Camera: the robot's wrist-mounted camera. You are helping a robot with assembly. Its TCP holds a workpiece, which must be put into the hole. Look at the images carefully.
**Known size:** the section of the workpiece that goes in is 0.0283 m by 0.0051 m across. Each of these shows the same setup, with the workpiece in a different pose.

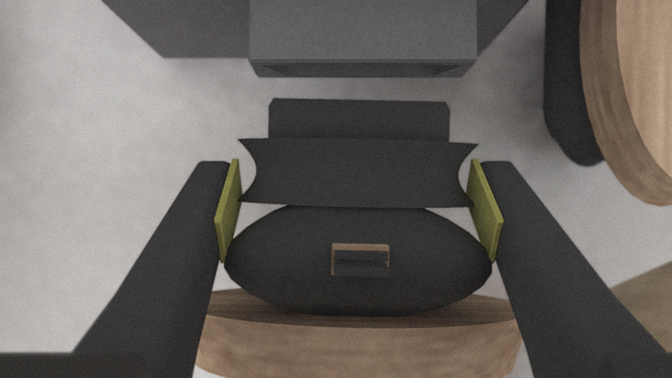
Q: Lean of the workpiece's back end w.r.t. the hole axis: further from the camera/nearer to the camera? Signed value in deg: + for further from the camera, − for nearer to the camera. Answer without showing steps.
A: 5
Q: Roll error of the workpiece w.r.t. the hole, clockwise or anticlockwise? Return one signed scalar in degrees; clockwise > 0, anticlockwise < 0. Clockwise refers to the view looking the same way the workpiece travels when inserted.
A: 0
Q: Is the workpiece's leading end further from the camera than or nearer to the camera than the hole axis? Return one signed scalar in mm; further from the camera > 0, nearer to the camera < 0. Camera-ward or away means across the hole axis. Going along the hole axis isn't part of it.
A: 6.8

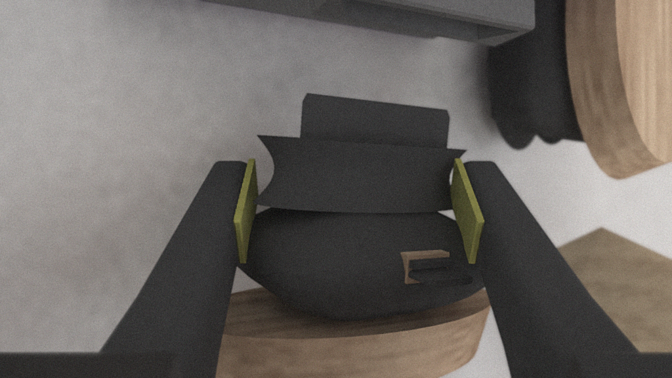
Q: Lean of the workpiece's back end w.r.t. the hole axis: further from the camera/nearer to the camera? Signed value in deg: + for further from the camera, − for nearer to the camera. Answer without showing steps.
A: 9
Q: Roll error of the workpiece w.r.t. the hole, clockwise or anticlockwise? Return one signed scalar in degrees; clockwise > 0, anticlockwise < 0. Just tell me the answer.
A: 7
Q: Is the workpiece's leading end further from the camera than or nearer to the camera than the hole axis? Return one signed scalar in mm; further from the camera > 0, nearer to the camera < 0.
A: 10.0

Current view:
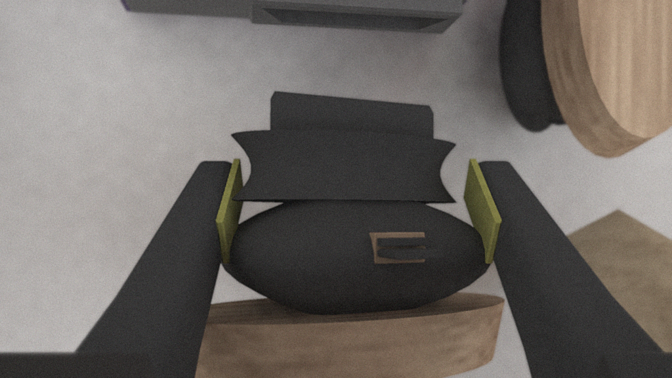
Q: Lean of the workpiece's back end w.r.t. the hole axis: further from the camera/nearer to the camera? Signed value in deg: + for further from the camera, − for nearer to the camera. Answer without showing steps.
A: 0
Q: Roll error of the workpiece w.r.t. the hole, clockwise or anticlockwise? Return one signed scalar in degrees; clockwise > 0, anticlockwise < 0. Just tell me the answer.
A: 14
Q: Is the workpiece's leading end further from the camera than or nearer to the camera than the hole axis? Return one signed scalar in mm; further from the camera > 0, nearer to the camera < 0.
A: 4.0

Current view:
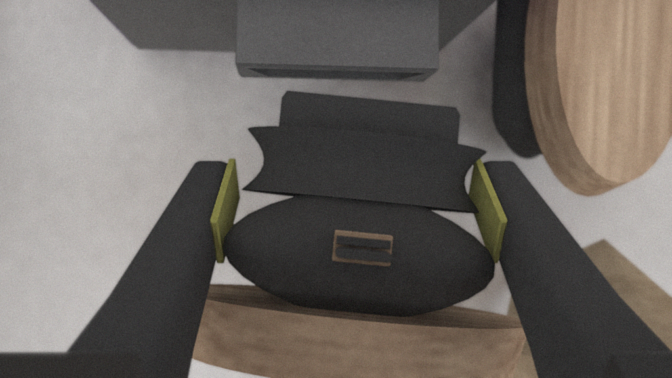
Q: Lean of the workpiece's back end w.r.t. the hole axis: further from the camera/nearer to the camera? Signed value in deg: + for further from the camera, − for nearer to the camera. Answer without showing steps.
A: -3
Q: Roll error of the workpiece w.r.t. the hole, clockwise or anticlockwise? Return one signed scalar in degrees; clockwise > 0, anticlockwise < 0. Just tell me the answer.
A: -6
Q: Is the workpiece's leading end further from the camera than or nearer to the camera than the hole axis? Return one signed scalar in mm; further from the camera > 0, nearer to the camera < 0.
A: -1.1

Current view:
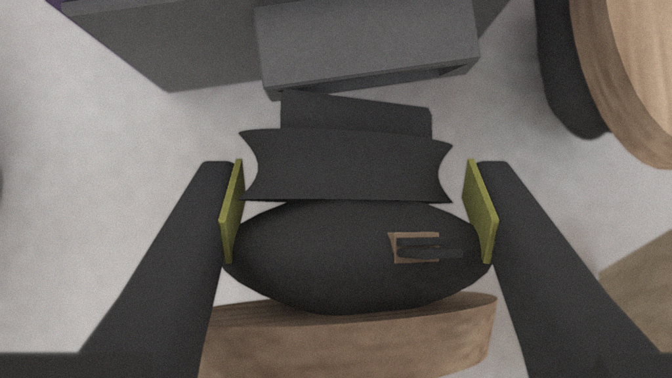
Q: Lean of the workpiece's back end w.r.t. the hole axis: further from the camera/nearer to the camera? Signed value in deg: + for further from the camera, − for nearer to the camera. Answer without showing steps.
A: -1
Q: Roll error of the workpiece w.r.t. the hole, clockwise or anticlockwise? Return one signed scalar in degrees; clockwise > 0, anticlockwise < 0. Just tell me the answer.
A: 30
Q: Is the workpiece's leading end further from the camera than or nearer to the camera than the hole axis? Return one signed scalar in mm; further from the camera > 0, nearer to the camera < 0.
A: 4.5

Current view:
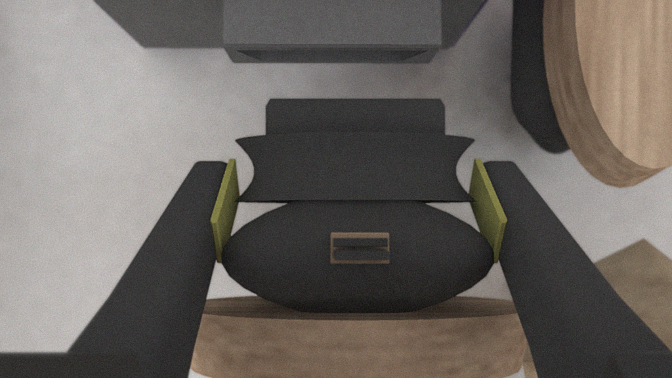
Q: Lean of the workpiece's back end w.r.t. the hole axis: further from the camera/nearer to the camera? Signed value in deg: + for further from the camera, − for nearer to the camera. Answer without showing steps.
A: 0
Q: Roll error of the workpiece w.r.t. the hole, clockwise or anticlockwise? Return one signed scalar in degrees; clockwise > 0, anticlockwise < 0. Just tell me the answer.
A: -1
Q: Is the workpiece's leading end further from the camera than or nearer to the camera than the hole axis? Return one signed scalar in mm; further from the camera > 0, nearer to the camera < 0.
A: 5.0

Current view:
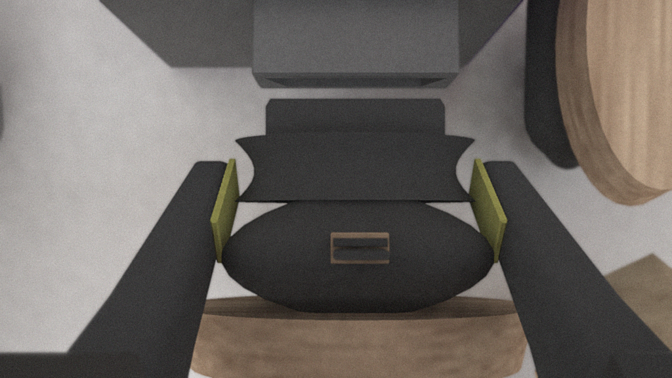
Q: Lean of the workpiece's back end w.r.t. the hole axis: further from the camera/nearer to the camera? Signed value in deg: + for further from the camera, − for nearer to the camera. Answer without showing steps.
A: 0
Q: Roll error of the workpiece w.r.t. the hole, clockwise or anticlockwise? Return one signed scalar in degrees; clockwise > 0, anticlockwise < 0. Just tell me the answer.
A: 0
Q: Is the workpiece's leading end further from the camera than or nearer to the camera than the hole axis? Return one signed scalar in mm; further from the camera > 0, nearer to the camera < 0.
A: 0.0

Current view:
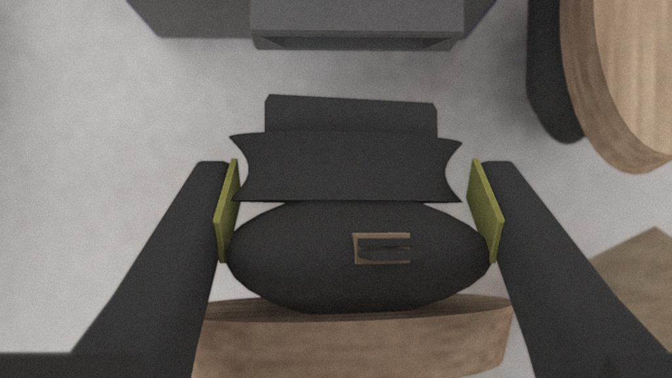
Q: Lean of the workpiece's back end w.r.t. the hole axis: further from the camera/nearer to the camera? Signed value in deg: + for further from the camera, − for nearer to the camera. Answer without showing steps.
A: 0
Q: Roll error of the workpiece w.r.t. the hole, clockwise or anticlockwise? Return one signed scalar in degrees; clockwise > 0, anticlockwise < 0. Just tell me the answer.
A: 12
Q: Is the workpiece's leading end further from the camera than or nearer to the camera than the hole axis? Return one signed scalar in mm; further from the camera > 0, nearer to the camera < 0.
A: 3.5
